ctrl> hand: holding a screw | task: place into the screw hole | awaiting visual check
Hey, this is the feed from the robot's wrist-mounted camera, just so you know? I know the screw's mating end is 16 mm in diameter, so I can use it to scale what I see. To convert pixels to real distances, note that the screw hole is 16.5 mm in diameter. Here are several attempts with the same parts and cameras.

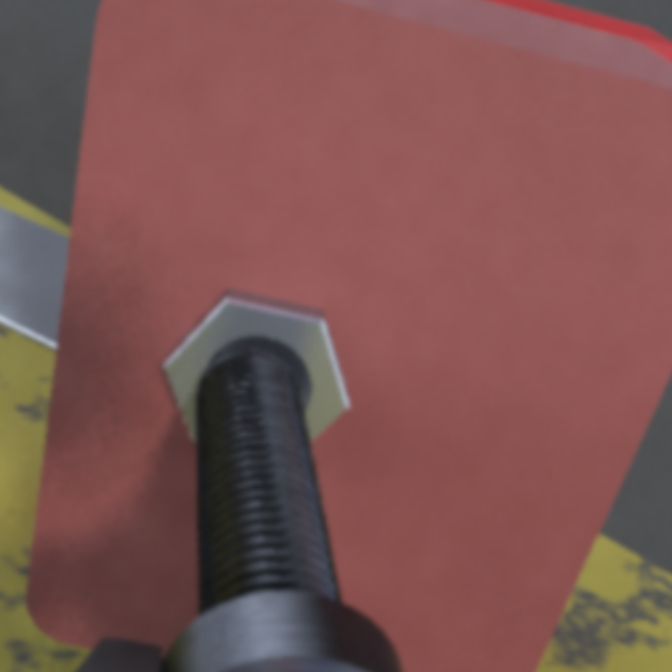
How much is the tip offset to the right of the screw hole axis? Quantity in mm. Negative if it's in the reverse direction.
-1
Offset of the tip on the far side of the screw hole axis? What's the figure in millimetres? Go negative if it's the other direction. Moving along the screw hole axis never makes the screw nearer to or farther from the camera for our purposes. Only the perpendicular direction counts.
1
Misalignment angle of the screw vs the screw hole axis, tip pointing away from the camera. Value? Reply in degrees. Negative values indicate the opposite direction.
1
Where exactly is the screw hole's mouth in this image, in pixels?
(256, 388)
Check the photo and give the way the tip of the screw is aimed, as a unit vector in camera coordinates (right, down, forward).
[-0.07, -0.56, 0.82]

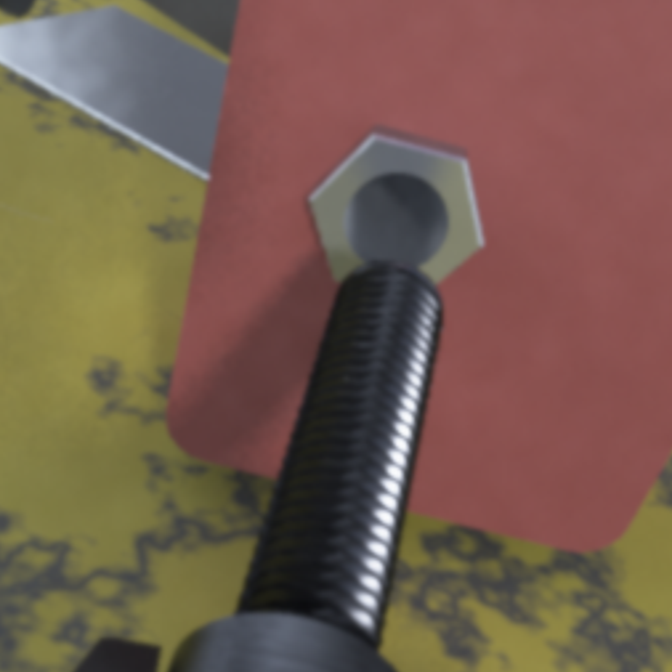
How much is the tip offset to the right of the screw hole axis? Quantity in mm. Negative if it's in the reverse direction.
0
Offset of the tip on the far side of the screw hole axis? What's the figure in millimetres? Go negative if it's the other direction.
0
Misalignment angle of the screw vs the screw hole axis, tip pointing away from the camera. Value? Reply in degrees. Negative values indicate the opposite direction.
-4
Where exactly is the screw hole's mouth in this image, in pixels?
(396, 223)
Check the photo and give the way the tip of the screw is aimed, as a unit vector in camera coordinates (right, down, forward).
[0.20, -0.72, 0.67]

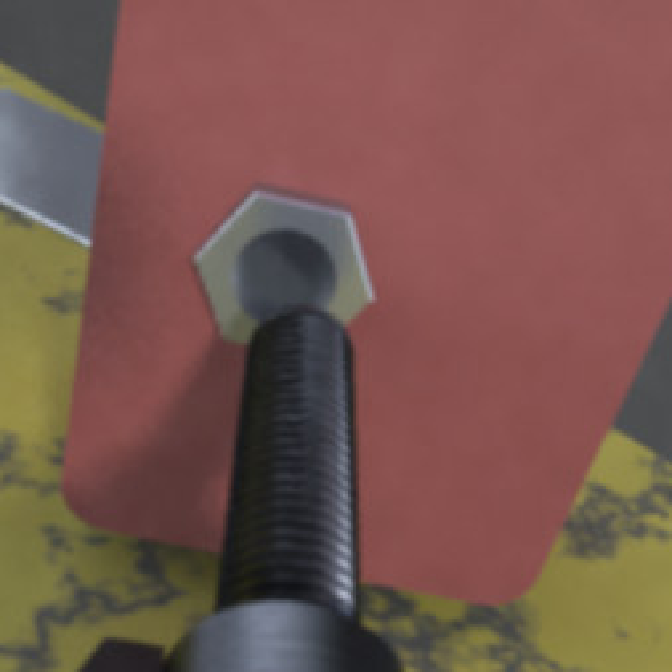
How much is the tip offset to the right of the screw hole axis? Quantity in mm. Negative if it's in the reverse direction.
3
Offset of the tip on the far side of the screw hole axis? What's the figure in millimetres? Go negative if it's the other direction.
3
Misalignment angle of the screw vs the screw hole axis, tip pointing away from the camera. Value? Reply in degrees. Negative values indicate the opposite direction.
-1
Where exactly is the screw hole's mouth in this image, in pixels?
(284, 280)
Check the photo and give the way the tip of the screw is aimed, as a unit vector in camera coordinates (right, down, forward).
[0.03, -0.64, 0.76]

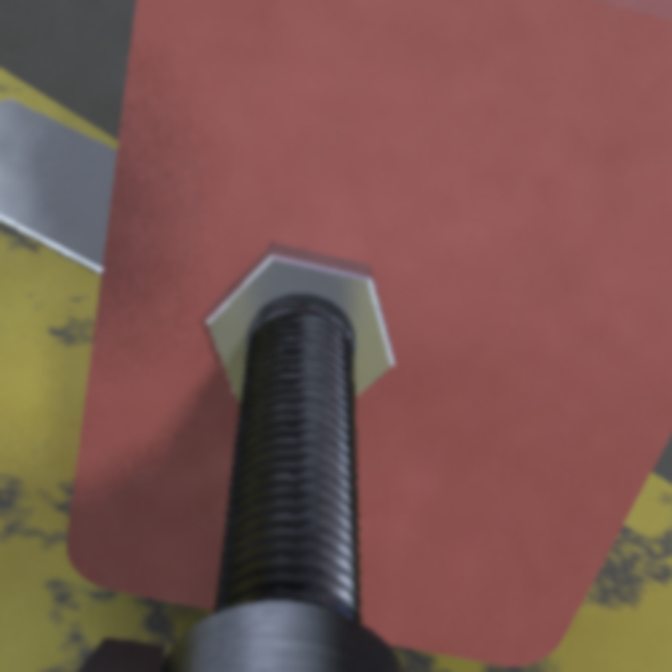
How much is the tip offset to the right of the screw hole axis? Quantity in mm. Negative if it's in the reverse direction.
0
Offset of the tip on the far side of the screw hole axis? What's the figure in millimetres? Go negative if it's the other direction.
0
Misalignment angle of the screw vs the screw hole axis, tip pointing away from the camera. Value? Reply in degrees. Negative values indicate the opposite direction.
0
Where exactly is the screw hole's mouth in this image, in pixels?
(301, 345)
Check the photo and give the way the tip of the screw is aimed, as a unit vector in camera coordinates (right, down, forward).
[0.03, -0.64, 0.76]
